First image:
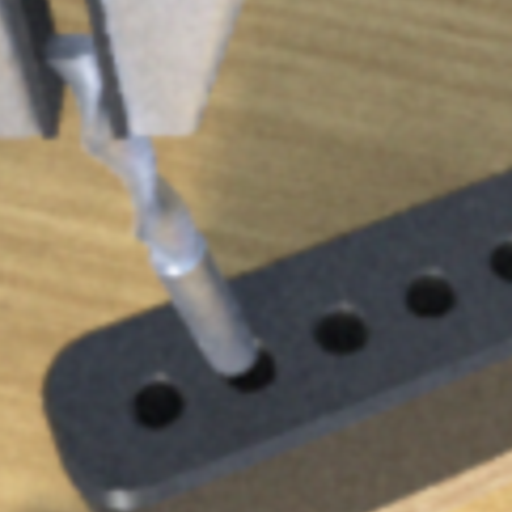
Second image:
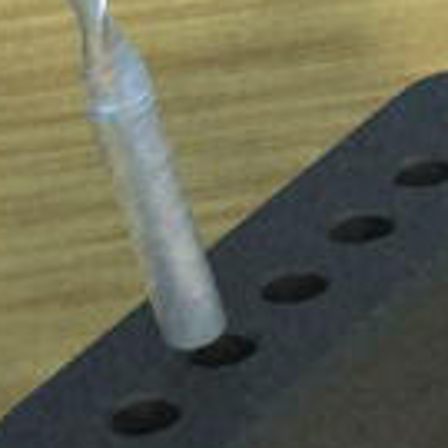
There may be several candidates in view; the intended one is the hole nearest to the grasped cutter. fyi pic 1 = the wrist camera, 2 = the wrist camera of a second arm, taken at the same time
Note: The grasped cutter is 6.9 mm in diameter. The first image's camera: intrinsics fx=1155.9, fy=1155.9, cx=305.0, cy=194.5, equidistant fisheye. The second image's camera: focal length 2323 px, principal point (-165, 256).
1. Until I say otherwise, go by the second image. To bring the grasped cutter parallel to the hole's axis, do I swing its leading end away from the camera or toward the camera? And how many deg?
Toward, 5 deg

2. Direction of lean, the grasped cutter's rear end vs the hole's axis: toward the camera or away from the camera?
Toward

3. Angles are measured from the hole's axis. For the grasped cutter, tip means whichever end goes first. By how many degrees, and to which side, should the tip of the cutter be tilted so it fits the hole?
5° to the left

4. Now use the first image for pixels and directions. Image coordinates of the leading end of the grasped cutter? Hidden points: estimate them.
(233, 353)

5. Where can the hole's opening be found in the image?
(250, 366)

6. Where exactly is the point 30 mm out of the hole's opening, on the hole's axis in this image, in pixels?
(224, 251)

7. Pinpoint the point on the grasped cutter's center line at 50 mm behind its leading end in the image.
(120, 147)

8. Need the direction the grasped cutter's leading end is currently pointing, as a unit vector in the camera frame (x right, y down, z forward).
[0.18, 0.53, 0.83]

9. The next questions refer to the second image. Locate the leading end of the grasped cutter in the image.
(196, 333)

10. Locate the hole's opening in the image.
(220, 346)

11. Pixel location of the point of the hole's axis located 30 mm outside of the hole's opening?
(170, 91)

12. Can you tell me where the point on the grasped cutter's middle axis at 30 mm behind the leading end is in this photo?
(118, 95)

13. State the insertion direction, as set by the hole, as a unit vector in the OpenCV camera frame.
[0.24, 0.87, 0.43]

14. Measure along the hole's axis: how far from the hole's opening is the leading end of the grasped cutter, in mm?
2.1 mm

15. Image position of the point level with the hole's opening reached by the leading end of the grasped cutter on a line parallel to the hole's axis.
(199, 350)

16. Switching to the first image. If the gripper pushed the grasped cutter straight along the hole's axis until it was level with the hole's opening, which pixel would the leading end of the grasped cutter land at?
(235, 360)

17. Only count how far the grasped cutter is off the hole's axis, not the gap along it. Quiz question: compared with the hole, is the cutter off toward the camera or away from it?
Away from it

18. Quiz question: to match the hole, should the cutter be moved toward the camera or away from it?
Toward it
